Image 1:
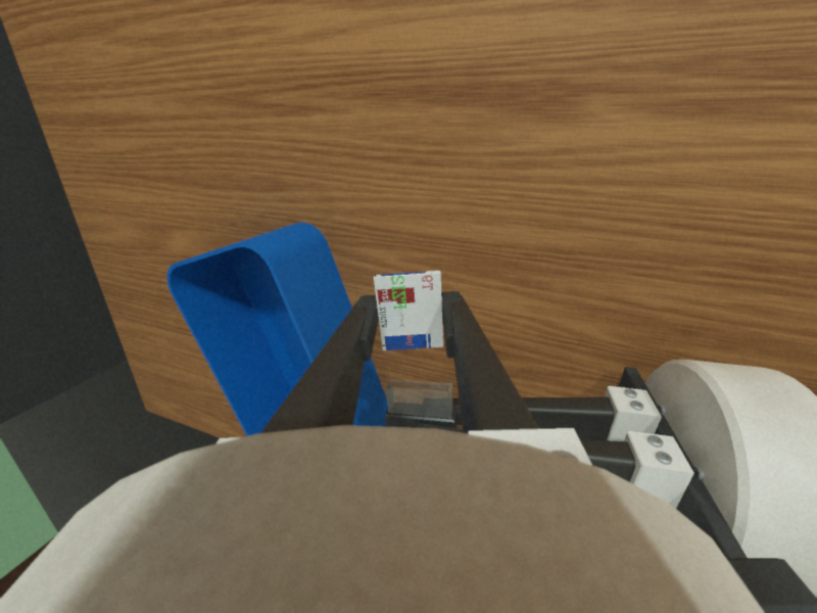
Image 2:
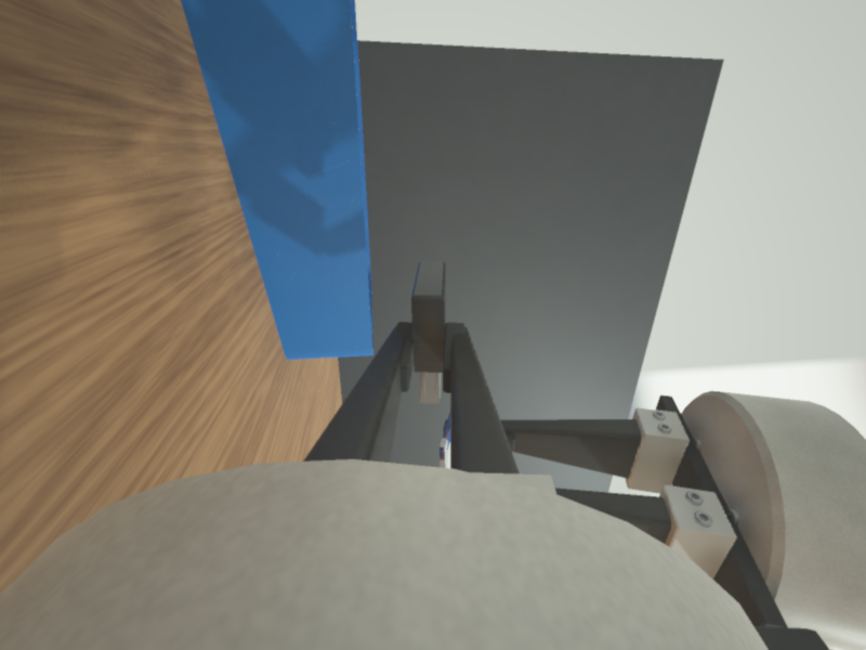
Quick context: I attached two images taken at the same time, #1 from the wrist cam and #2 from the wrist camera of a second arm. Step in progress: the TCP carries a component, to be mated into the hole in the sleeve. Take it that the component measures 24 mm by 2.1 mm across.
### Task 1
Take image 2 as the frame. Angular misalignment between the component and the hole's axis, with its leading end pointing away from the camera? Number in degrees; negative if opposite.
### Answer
0
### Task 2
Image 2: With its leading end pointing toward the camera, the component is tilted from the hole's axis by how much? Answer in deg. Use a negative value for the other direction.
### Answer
0
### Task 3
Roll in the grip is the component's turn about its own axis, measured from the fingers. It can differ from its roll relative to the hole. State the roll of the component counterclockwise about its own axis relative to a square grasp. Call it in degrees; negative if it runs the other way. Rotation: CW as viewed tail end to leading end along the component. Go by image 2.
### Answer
+1
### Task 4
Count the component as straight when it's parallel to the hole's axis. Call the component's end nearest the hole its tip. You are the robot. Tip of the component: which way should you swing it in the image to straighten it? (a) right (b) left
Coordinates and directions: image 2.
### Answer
a
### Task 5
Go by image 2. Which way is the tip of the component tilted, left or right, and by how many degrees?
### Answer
Left, 2 degrees
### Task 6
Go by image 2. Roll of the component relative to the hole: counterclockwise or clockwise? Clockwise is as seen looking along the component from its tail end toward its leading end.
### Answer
Counterclockwise
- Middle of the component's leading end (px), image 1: [412, 347]
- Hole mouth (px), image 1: [419, 386]
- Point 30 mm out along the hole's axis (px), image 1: [415, 327]
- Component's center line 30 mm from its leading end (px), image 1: [407, 278]
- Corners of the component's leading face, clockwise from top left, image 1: [383, 347], [442, 344], [443, 347], [382, 350]
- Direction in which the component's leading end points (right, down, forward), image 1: [0.07, 0.88, 0.47]
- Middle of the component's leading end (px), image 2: [447, 426]
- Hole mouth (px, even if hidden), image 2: [431, 379]
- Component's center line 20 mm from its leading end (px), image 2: [449, 460]
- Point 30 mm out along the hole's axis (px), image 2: [432, 436]
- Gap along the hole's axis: 24 mm
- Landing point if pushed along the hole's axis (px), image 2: [448, 379]
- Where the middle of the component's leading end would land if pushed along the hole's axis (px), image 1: [416, 395]
